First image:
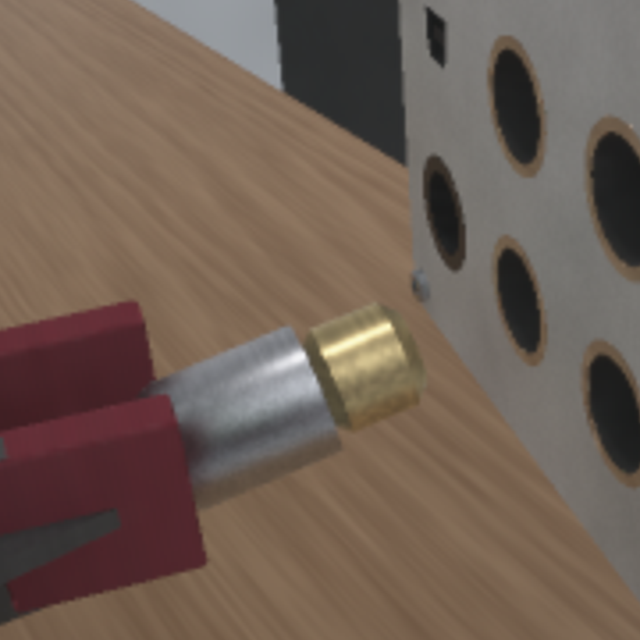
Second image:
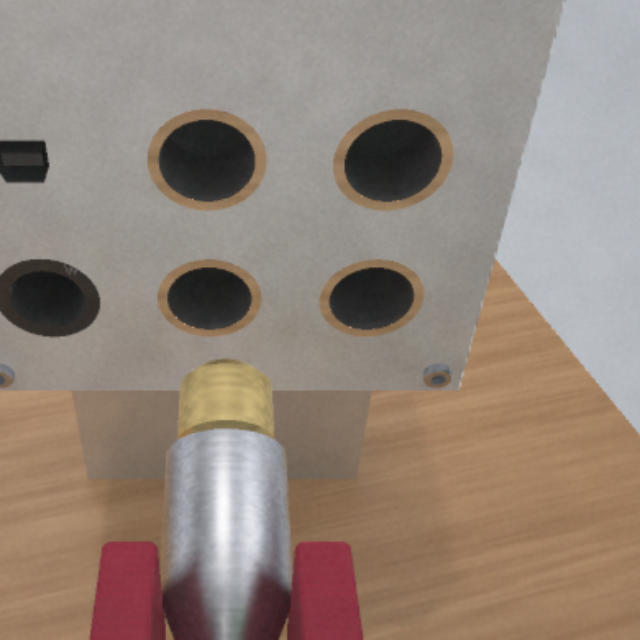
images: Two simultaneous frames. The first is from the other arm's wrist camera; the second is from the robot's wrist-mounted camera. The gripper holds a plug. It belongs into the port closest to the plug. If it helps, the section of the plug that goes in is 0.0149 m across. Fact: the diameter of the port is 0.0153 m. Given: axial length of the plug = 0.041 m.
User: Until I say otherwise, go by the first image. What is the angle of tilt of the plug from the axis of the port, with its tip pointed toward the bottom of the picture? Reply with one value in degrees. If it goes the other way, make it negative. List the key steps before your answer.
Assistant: Tip at (411, 347)
30 mm back along its center line: (204, 435)
If it were straight, that would be at (193, 400)
The difference has a component of 37.4 px toward the bottom of the picture
At about 7.71 px/mm, that's 37.4 / 7.71 = 4.9 mm
Its back end leans asin(4.9 / 30) = 9° that way, so its tip points toward the top of the picture
So: -9
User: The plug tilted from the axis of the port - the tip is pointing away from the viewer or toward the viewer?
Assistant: Toward
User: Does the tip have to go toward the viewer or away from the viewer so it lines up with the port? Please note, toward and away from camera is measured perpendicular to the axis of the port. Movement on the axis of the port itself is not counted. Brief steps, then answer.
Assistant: The first image: tip at (411, 347), port at (518, 301)
The second image: tip at (225, 375), port at (209, 299)
Let g be the gap along the axis, d the offset away from the first image's camera, and s the offset downward in the first image
s ≈ 2.7 mm
In the first image it looks 15.4 mm out along the axis: 0.94 g + 0.34 d = 15.4
In the second image it looks 3.0 mm across the axis (right is positive): -0.81 d + 0.59 s = 3.0
Solving: g = 17.0 mm, d = -1.7 mm
So: Away
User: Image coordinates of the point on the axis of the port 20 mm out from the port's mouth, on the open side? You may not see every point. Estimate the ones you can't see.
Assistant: (382, 333)
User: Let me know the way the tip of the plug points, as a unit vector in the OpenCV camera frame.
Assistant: [0.89, -0.38, 0.24]
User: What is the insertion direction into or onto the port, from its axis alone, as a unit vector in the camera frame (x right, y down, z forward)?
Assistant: [0.91, -0.21, 0.34]
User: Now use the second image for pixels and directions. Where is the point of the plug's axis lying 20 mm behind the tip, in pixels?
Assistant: (226, 495)
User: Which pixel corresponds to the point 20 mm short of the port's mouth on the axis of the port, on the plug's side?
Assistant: (207, 384)
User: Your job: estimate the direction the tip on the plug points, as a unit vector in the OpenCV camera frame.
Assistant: [0.00, -0.75, 0.67]
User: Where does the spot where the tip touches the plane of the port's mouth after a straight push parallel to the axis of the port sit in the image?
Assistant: (225, 304)
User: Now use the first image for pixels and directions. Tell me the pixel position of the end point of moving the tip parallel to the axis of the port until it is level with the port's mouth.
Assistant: (527, 318)
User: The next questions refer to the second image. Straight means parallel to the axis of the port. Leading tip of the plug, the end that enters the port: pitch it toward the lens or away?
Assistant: Away
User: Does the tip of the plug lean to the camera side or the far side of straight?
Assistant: It leans to the camera side, by 11°.
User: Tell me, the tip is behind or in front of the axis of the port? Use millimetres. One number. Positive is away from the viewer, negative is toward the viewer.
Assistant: 1.2
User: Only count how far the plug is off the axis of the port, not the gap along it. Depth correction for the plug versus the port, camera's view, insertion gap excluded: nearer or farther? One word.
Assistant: nearer
